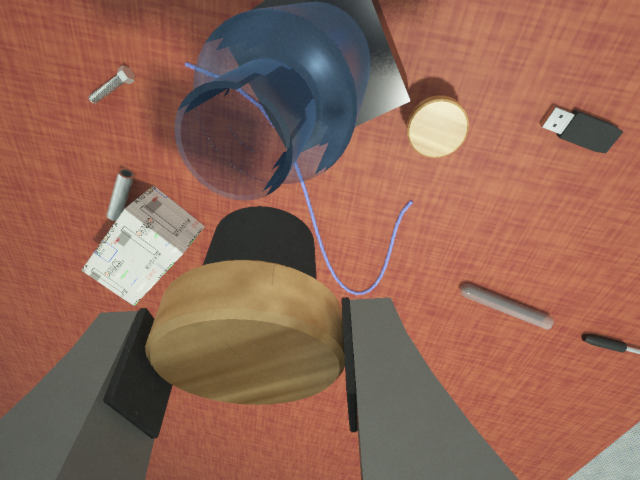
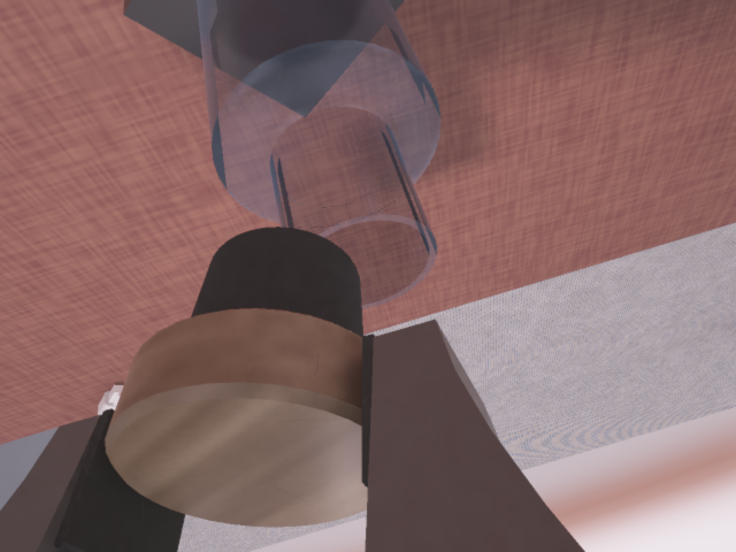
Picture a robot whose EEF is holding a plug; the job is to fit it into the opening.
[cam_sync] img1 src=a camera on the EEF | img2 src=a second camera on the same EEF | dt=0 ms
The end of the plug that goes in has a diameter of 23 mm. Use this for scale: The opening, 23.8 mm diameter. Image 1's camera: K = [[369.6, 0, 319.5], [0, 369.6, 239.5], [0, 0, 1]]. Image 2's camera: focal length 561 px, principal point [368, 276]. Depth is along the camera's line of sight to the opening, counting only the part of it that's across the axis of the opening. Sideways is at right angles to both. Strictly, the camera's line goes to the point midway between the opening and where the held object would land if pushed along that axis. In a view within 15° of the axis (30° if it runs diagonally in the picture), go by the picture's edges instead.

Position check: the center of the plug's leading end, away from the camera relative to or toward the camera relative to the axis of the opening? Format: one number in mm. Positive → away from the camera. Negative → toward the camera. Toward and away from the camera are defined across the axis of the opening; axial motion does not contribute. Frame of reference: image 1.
9.0

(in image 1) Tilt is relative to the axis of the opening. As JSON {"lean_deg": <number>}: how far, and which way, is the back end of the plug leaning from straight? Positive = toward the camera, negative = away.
{"lean_deg": -4}

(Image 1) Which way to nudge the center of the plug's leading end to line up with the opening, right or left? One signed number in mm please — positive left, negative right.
17.6
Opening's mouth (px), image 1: [233, 146]
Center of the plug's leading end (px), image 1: [264, 244]
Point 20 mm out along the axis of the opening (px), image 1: [191, 185]
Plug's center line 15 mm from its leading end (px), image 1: [256, 301]
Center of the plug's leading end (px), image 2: [285, 284]
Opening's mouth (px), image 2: [365, 267]
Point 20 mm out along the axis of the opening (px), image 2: [394, 365]
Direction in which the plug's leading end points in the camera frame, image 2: [0.00, -0.71, 0.70]
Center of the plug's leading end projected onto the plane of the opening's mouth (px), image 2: [275, 229]
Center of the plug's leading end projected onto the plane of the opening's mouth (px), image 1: [277, 219]
